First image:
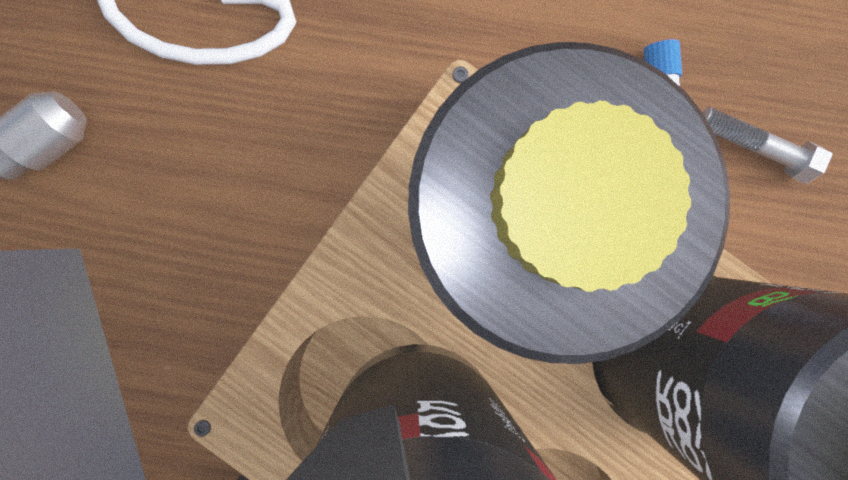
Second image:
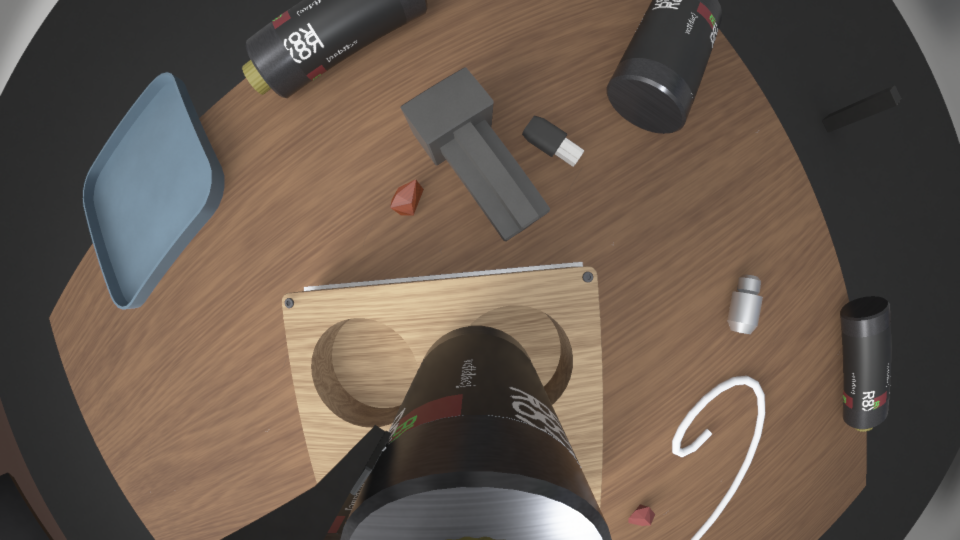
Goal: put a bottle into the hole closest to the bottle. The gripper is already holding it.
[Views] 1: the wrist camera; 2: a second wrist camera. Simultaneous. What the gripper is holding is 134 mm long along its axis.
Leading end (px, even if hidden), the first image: (417, 426)
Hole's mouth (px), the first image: (364, 402)
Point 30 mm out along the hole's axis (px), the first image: (352, 434)
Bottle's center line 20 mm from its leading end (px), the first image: (419, 446)
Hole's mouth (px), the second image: (514, 364)
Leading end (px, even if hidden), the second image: (476, 380)
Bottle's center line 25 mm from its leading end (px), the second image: (476, 400)
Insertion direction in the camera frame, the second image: [0.00, 0.00, 1.00]
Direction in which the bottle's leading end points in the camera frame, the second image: [-0.01, -0.06, 1.00]
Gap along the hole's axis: 2.9 mm
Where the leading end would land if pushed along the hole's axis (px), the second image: (476, 378)
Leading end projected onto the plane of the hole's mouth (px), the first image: (417, 423)

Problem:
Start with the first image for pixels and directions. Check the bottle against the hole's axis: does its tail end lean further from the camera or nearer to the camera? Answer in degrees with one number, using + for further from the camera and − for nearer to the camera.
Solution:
-3.3

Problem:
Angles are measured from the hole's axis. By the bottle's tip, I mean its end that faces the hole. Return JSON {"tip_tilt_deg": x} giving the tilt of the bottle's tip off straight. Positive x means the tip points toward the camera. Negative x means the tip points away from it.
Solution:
{"tip_tilt_deg": -3.3}

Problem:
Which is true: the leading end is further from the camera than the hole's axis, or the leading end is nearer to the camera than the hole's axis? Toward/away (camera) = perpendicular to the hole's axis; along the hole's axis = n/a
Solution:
Further

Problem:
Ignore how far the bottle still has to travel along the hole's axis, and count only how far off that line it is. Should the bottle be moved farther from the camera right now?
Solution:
No

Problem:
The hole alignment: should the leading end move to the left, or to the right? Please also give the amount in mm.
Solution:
19.8 mm left

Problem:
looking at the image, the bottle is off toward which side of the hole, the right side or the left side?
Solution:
the right side

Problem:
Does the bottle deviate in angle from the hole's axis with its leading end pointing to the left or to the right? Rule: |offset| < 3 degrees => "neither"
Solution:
neither

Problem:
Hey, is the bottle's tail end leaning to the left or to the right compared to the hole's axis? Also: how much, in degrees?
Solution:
1.5 degrees right
